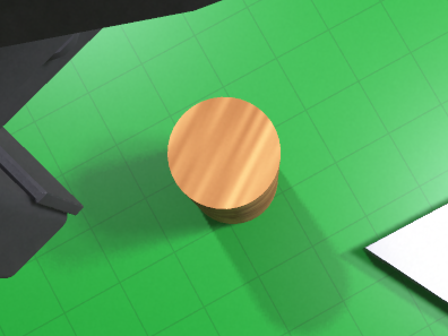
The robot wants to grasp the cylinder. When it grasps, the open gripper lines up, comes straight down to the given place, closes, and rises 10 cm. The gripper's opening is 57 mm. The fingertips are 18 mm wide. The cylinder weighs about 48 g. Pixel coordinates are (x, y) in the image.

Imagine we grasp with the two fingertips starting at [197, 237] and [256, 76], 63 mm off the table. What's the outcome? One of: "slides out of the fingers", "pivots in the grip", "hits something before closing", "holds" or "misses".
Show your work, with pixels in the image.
Way in: clear.
The fingers overlap it by 20 mm from their tips.
Width at the pads: 34 mm
Once gripped, the pads press on it head-on.
Weight: about 48 g
Center of mass: [229, 167], 1 mm horizontally from the middle of where it's gripped
The pads can hold that.
Answer: holds
